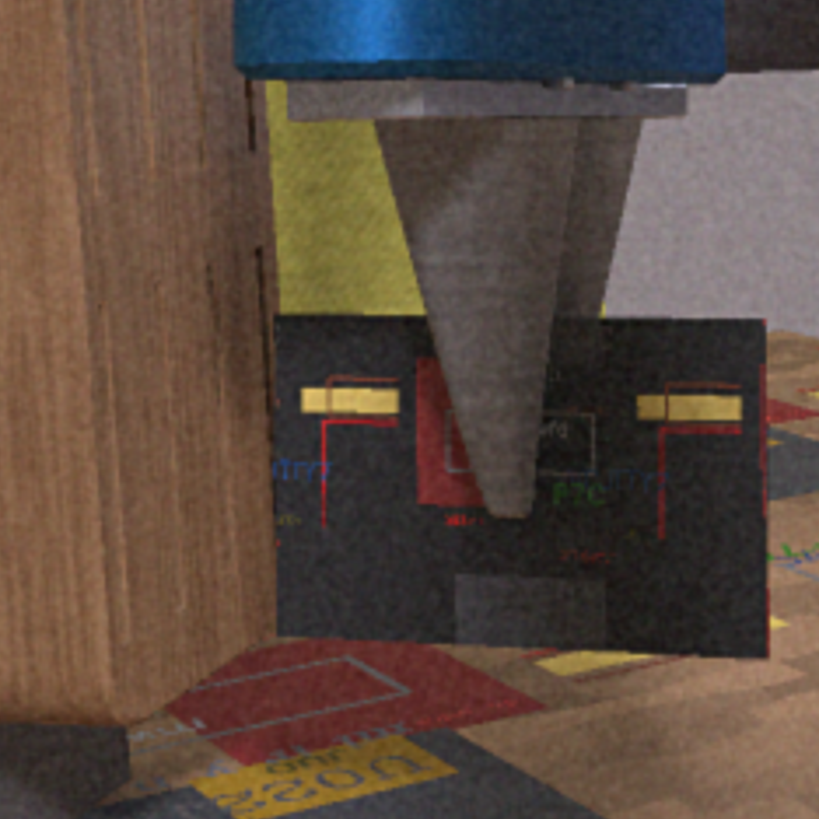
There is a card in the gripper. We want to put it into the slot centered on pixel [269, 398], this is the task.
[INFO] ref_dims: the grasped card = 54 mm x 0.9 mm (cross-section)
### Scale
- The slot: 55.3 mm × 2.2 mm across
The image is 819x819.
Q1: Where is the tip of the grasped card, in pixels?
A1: (275, 474)

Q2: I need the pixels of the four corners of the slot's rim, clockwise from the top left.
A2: (257, 250), (262, 248), (281, 543), (276, 547)

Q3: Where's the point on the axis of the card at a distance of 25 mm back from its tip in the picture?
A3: (413, 478)

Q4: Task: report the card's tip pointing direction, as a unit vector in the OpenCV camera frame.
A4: [-0.96, 0.01, 0.29]

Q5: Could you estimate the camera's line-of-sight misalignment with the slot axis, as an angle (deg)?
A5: 65

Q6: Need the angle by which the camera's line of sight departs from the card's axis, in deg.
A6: 64

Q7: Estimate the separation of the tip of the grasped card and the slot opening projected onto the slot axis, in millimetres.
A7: 18.5

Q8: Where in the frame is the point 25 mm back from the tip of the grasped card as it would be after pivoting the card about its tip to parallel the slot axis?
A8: (415, 476)

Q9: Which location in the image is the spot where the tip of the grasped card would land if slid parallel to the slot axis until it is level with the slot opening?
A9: (174, 473)

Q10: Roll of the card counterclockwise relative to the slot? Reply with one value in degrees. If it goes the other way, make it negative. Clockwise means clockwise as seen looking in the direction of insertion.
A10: -6

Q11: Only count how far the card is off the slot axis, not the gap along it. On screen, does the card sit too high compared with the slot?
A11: No

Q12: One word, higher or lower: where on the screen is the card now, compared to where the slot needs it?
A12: lower

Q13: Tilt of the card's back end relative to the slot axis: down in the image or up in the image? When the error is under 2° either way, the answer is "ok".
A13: ok

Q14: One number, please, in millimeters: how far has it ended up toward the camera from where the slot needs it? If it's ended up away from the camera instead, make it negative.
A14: +37.0 mm

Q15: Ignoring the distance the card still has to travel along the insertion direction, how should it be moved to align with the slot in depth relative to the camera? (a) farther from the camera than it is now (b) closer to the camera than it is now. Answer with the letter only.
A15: a

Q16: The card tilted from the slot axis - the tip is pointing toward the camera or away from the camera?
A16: away

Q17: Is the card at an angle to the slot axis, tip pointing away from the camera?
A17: yes

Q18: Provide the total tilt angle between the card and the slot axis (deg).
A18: 2
